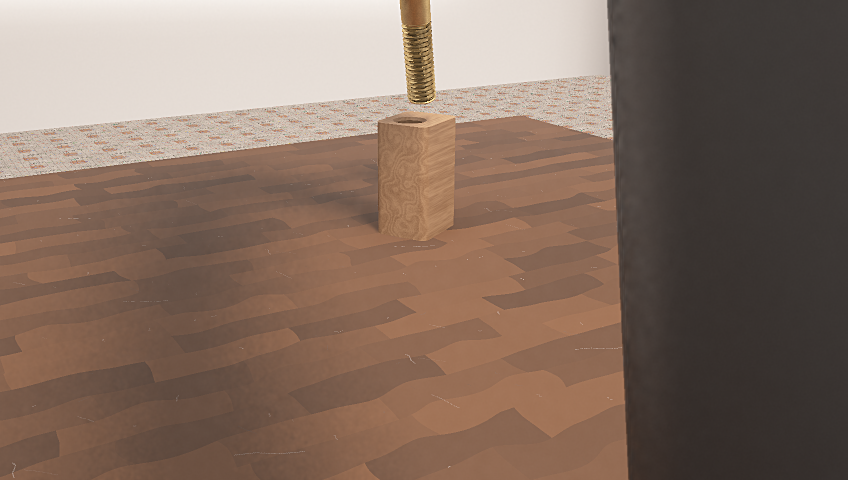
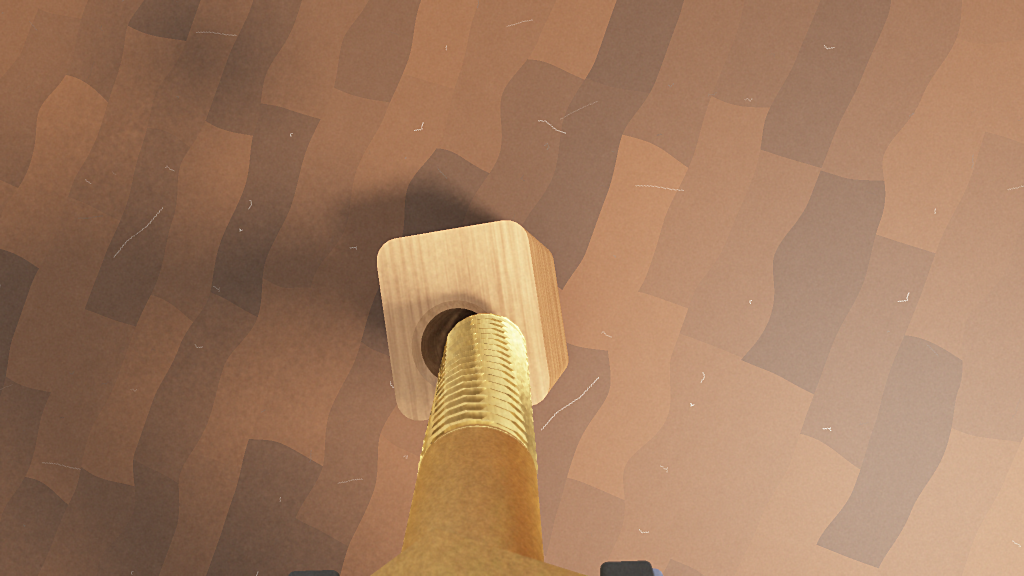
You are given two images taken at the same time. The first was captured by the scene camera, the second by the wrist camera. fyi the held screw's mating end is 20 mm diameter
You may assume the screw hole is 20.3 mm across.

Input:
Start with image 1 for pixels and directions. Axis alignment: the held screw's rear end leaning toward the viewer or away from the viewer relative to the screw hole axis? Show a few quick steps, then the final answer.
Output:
If it were straight, the held screw would be seen about 80° from end-on
It's seen about 61° from end-on
Its rear end leans 80 - 61 = 19° toward the viewer, so its leading end points away from the viewer
So: toward
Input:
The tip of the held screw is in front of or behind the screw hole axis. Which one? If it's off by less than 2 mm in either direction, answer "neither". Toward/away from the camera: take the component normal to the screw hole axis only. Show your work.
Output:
Image 1: leading end at [421, 98], screw hole at [409, 120]
Image 2: leading end at [485, 350], screw hole at [456, 346]
Let g be the gap along the axis, d the offset away from image 1's camera, and s the offset to the right in image 1
s ≈ 8.5 mm
In image 1 it looks 15.1 mm out along the axis: 0.98 g + 0.2 d = 15.1
In image 2 it looks 2.8 mm across the axis (down is positive): -0.92 d - 0.38 s = 2.8
Solving: g = 16.7 mm, d = -6.6 mm
So: in front
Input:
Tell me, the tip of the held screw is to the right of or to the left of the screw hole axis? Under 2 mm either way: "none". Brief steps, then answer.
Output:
Leading end at [421, 98], screw hole at [409, 120]
Gap along the axis ≈ 16.7 mm
Pushed straight in, it lands at [421, 122]
Its miss has a component of 12.2 px to the right
Scale that way ≈ 1.43 px/mm
Offset = 12.2 / 1.43 = 8.5 mm
So: right
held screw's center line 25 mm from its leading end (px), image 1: [419, 65]
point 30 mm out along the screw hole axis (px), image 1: [409, 77]
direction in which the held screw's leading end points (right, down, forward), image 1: [0.06, 0.78, 0.62]
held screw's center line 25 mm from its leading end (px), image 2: [482, 395]
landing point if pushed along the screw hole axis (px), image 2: [496, 346]
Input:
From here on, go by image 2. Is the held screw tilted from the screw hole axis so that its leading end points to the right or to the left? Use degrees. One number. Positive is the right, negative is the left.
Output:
-8
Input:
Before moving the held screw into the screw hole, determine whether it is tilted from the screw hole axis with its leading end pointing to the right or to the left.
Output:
left
